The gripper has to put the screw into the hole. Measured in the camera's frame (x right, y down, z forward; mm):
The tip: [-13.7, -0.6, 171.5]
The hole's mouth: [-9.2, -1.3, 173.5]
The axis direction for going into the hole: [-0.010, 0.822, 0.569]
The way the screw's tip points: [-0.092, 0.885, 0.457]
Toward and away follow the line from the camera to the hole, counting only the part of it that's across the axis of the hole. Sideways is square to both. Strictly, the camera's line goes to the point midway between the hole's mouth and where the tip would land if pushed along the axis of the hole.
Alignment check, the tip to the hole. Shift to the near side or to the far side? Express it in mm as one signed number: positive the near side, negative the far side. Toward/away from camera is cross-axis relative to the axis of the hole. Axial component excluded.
-2

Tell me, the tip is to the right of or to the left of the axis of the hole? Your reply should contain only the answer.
Left

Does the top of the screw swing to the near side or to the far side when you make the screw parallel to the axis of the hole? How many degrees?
Near side, 7 degrees

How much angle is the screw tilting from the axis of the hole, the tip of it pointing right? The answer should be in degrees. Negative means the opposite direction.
-5
